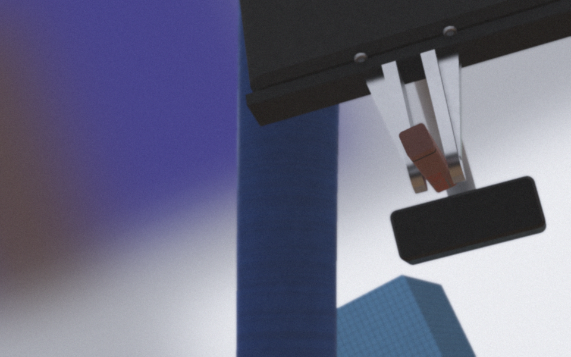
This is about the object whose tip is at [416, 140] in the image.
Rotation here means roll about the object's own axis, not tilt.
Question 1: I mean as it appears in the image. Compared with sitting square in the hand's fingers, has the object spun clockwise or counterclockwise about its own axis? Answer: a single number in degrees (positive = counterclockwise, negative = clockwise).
9.6
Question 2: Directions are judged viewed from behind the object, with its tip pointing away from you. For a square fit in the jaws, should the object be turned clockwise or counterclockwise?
counterclockwise
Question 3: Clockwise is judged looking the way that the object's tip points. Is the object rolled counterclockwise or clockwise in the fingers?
clockwise
